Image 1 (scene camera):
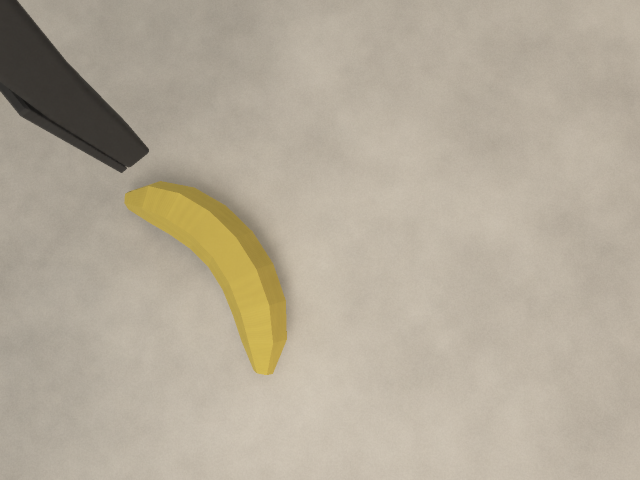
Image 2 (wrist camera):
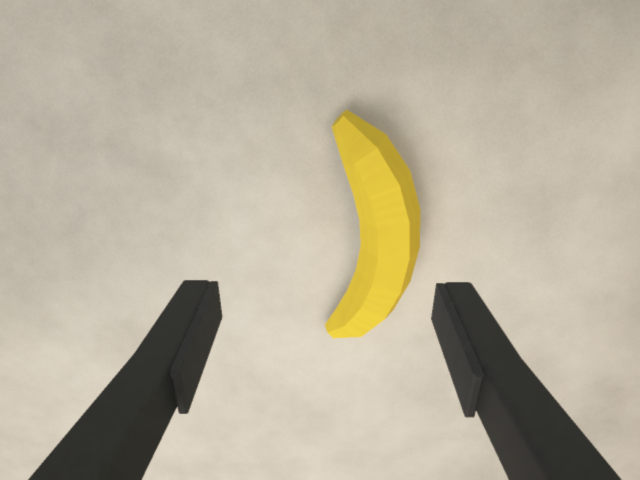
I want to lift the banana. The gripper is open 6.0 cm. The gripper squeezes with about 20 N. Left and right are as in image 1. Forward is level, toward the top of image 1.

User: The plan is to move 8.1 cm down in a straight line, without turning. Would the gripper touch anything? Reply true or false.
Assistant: true
